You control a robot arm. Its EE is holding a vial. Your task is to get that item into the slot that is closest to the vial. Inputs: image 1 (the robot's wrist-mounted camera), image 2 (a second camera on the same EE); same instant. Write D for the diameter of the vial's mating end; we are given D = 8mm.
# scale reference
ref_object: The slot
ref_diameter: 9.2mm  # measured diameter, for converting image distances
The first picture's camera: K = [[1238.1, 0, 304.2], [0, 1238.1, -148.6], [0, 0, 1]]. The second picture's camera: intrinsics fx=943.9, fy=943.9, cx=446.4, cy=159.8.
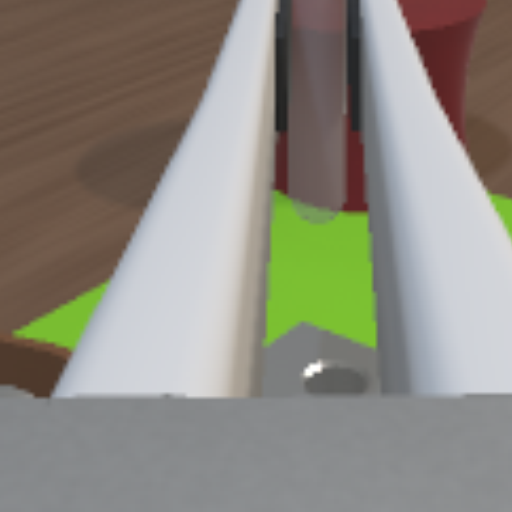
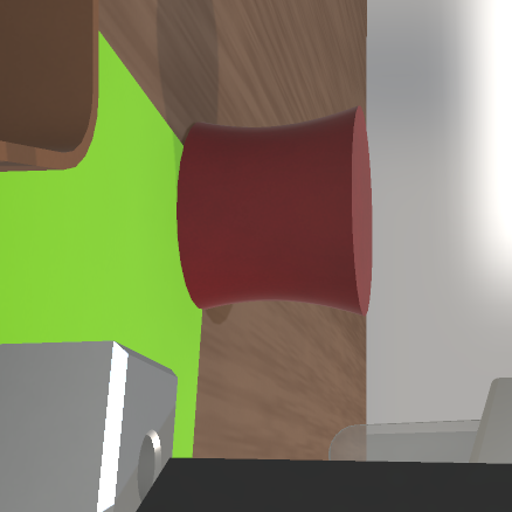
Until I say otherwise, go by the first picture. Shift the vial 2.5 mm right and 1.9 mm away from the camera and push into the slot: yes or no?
No. Tilt the vial's back end 2.6° towards the camera, pivoting on its tip. Then make that move, and guide it straight in.
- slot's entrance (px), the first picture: x=335, y=379
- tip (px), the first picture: x=317, y=220
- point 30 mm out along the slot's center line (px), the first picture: x=334, y=190
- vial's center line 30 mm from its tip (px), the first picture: x=318, y=18
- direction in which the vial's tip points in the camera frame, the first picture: [0.00, 0.99, 0.11]
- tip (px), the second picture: x=329, y=455
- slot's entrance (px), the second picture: x=149, y=467
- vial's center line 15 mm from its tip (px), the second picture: x=434, y=450
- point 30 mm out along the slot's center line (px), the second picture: x=356, y=462
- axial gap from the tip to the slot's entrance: 26.4 mm
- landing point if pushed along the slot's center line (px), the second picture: x=143, y=460
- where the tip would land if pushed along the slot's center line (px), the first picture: x=319, y=387
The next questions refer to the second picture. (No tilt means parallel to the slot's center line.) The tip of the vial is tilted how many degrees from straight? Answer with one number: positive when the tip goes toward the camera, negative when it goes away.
+2.5°
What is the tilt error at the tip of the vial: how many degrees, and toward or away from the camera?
2.5° toward the camera
